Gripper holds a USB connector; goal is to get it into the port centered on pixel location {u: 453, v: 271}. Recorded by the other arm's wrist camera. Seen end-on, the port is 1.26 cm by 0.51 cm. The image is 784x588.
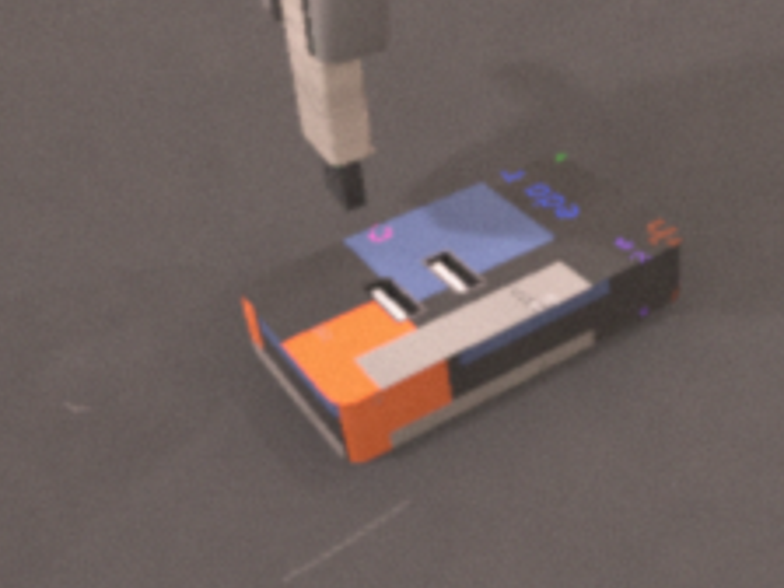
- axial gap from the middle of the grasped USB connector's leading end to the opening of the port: 0 mm
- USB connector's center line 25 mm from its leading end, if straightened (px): (329, 84)
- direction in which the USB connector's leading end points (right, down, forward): [0.00, 0.82, 0.58]
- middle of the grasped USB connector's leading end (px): (345, 195)
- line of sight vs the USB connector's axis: 58.8°
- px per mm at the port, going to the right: 5.5
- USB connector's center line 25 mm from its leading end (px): (328, 84)
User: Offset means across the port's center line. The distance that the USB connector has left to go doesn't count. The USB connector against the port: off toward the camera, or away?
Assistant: away
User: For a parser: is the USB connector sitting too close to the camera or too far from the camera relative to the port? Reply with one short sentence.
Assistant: It is too far from the camera.
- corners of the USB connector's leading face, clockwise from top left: (324, 186), (344, 179), (367, 205), (347, 212)
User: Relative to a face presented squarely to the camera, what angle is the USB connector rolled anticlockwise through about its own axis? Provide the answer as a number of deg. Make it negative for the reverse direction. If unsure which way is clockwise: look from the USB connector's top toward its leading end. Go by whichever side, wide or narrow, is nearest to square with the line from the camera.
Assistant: 17.5
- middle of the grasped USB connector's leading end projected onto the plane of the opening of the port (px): (346, 196)
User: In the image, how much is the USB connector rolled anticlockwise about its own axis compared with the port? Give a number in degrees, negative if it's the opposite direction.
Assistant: -5.1
